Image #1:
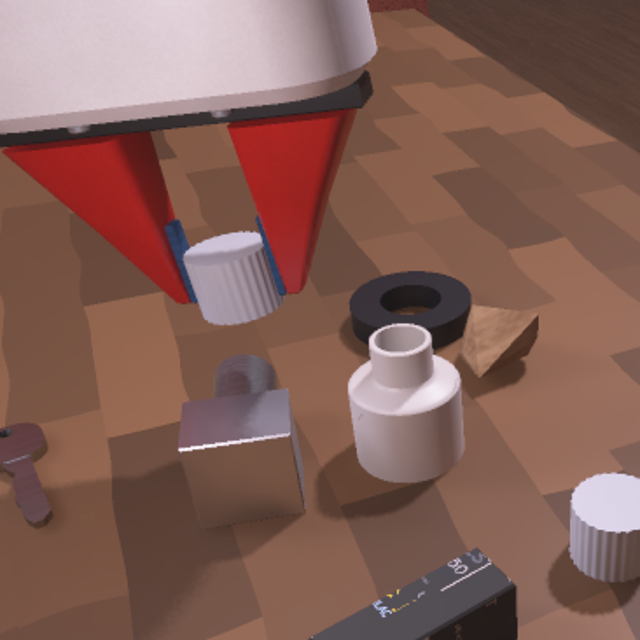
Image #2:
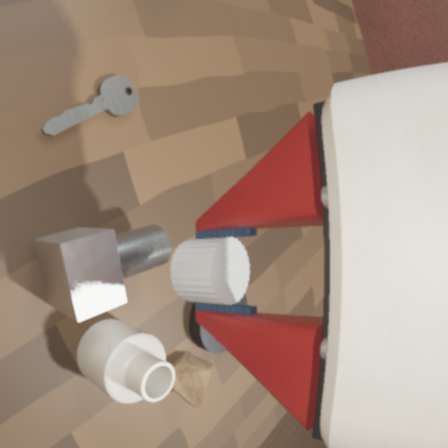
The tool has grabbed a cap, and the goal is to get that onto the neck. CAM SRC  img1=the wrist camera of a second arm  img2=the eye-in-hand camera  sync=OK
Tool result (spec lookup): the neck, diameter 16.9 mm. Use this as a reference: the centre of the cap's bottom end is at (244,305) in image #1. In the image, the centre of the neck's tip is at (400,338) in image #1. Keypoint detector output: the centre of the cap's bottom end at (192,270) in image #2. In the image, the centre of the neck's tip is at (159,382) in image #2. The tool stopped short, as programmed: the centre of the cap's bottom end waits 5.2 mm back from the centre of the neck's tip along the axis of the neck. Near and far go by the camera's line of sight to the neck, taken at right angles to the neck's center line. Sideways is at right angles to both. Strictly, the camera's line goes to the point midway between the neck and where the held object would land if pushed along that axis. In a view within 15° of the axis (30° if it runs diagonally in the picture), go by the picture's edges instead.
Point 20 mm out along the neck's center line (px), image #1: (393,272)
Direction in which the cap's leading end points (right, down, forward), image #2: [-0.70, 0.00, 0.71]
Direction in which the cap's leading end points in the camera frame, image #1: [0.12, 0.83, 0.54]
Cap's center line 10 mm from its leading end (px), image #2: (214,270)
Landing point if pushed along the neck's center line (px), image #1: (247,322)
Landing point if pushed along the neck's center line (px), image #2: (182,268)

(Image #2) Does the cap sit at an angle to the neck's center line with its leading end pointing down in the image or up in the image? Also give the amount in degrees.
8° down

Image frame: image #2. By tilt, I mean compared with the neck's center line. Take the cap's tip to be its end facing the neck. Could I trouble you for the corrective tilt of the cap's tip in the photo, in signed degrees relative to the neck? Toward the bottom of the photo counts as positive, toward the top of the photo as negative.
-8°

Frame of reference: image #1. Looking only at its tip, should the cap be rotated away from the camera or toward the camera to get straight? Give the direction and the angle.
Away from the camera, 5°
